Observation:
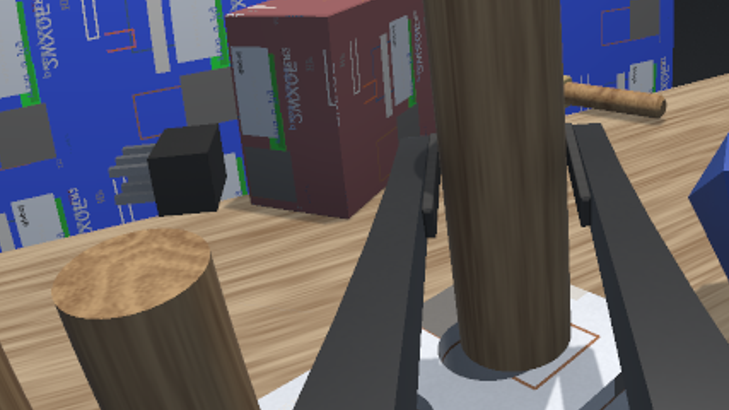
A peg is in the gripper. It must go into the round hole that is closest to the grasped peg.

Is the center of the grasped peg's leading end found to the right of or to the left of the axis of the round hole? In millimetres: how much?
Right, 4.1 mm
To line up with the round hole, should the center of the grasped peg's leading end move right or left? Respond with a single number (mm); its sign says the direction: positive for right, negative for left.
-4.1
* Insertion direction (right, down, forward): [0.08, 0.94, 0.34]
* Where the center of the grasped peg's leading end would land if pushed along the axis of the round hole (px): (515, 337)
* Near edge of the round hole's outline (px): (496, 380)
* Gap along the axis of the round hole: 0.4 mm
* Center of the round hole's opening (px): (493, 344)
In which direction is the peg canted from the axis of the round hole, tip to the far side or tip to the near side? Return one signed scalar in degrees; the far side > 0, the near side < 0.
1
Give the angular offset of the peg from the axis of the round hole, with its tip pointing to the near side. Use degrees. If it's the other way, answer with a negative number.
-1
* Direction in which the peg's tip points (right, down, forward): [0.07, 0.93, 0.36]
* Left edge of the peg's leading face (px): (460, 340)
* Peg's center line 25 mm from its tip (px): (507, 217)
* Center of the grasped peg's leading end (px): (515, 335)
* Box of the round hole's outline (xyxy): [437, 311, 550, 380]
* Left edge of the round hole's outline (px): (437, 349)
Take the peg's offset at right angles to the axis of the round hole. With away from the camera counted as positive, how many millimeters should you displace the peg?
-1.4 mm
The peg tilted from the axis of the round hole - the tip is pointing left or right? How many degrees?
Left, 1°
